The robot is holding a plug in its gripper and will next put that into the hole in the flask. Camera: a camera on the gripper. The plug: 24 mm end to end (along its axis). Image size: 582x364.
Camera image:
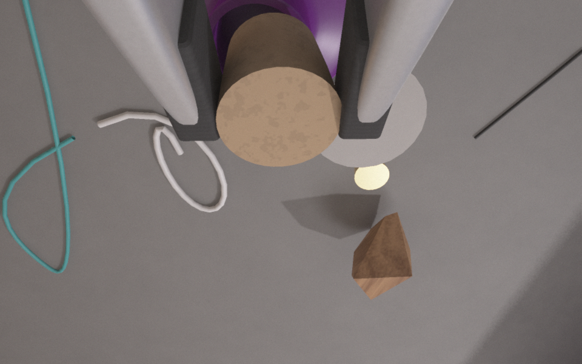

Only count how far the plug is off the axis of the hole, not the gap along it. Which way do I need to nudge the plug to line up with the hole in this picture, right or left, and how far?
Left, 3.9 mm
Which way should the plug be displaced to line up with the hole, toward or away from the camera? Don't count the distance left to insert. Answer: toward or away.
away
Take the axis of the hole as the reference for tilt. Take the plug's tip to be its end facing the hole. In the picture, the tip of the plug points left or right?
left
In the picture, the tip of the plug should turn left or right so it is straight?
right
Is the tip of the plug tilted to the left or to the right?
The tip is tilted to the left.
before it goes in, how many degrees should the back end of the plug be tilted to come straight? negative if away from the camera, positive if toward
+10.3°
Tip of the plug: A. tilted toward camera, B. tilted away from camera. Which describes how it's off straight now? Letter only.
A
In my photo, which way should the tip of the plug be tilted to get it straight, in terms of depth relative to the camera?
Away from the camera
